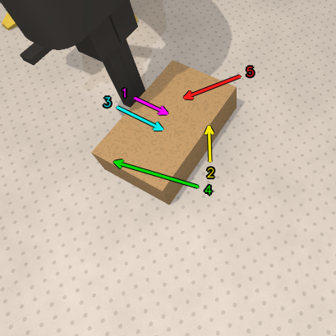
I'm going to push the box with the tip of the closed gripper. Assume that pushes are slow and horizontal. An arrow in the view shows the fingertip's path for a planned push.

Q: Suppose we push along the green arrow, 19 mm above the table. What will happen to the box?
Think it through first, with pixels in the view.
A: The push goes from (197, 186) to (115, 162).
In the view, it goes mostly left.
The center of mass is at (171, 127).
The push's line passes below the center of mass.
Pushing left, below the center of mass, turns it clockwise.
Answer: It slides, and turns clockwise by about 40° (seen from above).
